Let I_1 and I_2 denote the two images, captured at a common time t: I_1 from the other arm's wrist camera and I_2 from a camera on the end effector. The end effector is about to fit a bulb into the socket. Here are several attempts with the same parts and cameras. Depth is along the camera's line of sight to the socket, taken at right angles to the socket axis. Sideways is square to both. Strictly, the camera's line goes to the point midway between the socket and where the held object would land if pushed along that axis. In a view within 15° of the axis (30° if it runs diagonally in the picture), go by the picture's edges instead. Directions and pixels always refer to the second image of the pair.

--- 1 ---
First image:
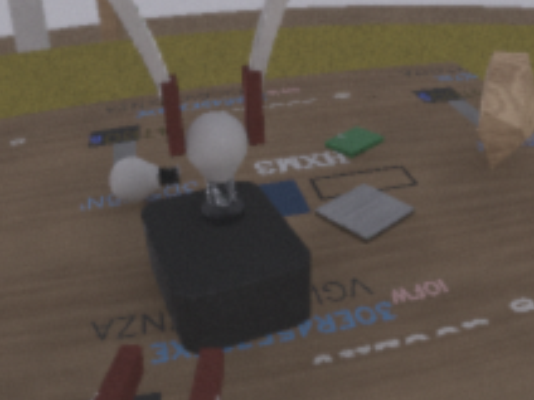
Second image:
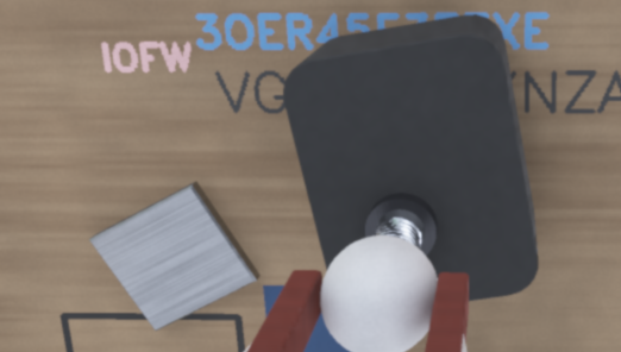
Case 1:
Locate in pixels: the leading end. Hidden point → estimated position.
(398, 238)

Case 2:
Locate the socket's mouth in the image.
(400, 232)

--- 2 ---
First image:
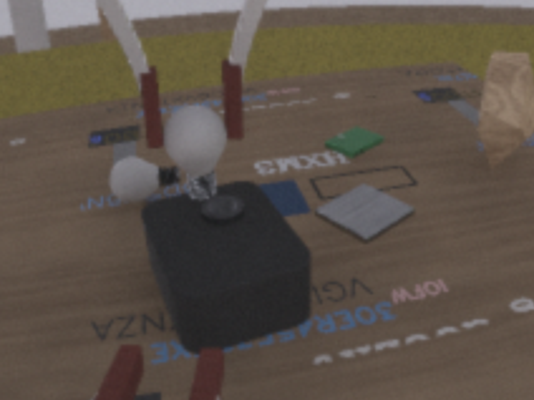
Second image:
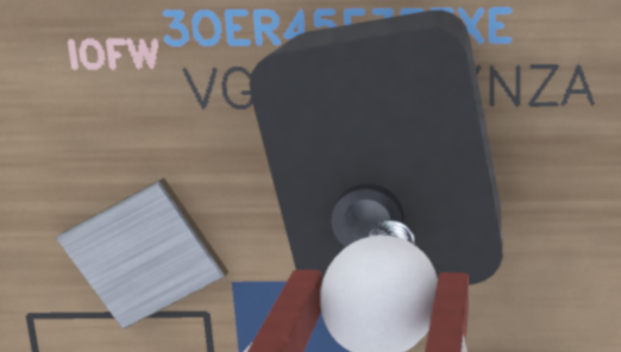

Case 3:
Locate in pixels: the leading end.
(391, 241)

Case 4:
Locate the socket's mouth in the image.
(366, 222)

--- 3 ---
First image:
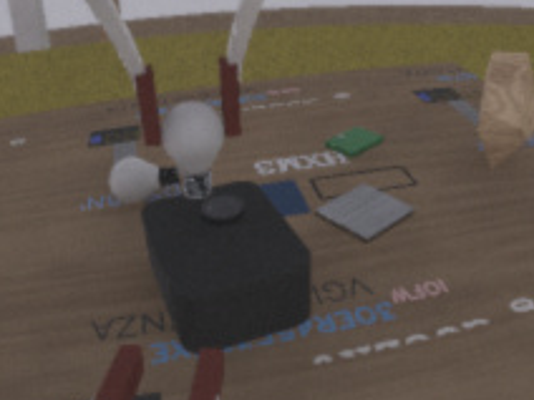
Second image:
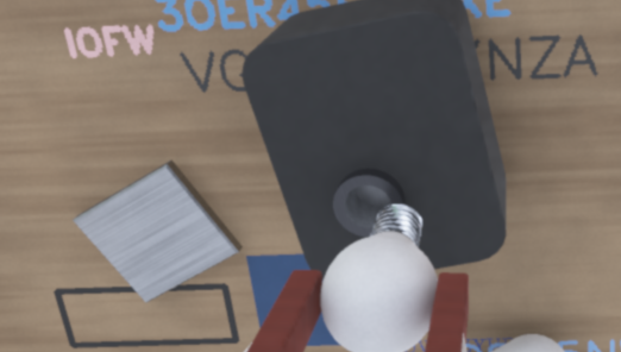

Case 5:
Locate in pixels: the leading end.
(399, 222)

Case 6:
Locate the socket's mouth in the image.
(368, 206)

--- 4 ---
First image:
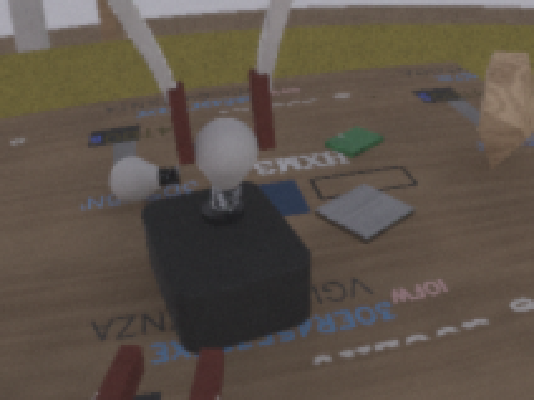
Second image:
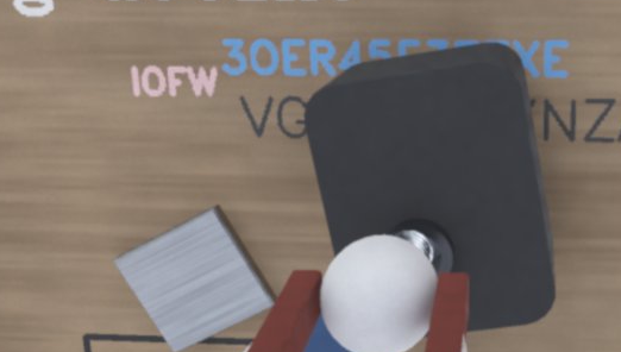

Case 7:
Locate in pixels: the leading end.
(410, 251)

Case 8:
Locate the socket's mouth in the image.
(417, 257)
